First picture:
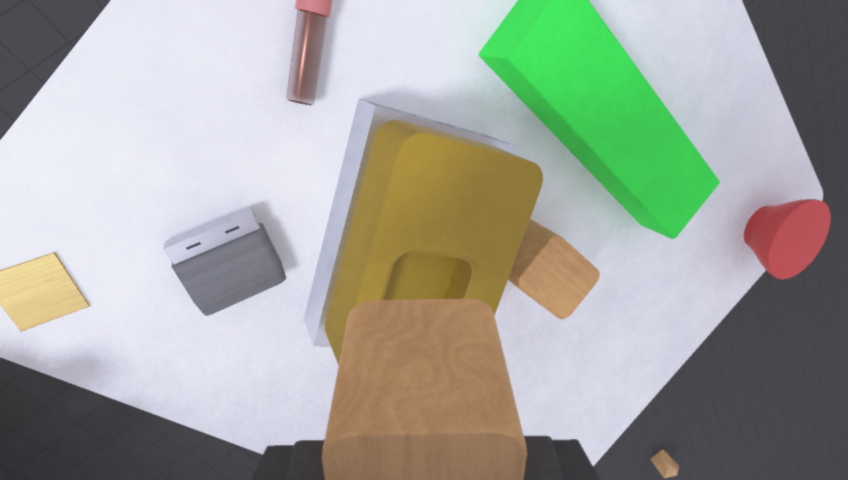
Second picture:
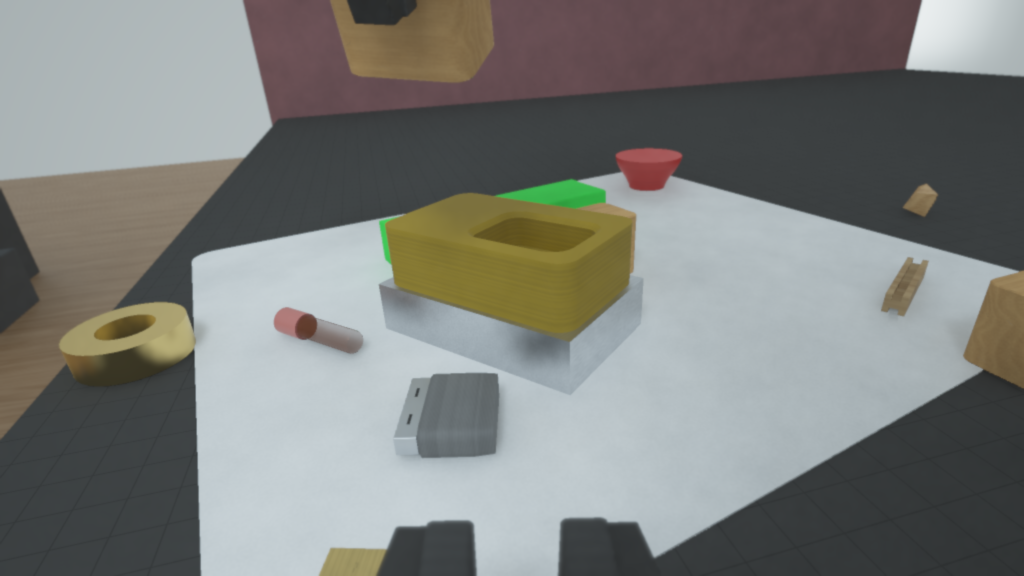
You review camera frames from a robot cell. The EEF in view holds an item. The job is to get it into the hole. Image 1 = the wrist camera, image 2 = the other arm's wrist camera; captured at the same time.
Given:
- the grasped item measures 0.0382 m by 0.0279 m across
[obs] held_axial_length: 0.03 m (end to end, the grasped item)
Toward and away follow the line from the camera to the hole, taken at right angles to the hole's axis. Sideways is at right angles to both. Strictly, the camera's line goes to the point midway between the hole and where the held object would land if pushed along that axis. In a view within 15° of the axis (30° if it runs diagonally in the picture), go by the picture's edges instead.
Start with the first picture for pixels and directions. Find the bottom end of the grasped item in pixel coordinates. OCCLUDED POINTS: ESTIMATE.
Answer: x=421, y=376

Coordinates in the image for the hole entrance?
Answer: x=424, y=311

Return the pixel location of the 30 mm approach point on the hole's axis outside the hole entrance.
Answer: x=462, y=361

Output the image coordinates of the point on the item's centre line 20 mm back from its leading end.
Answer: x=423, y=461

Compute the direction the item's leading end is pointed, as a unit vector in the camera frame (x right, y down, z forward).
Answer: [-0.02, -0.47, 0.88]

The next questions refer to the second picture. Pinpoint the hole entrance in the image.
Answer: x=533, y=229

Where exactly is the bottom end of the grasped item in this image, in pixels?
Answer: x=423, y=57

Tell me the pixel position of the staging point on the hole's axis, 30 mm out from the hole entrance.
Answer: x=531, y=147

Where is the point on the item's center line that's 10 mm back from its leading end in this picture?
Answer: x=417, y=23

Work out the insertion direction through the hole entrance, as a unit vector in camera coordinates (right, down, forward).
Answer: [0.05, 0.90, 0.44]

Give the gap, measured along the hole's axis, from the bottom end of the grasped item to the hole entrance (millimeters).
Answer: 61.1 mm

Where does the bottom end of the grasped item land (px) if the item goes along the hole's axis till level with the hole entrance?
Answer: x=445, y=249

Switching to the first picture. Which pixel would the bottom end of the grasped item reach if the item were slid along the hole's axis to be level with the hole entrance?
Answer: x=347, y=257

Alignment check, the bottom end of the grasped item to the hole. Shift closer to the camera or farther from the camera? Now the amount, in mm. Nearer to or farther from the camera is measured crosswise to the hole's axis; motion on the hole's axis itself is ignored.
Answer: Farther, 34.0 mm

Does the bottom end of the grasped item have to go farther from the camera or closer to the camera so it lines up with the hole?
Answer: Farther

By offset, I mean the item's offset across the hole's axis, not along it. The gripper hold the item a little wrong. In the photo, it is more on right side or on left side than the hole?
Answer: Left side

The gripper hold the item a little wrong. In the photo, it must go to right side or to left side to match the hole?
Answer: Right side

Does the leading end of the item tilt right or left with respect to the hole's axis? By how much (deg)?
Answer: Right, 21°

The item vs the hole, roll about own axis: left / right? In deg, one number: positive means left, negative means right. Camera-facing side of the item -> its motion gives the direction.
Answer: +19
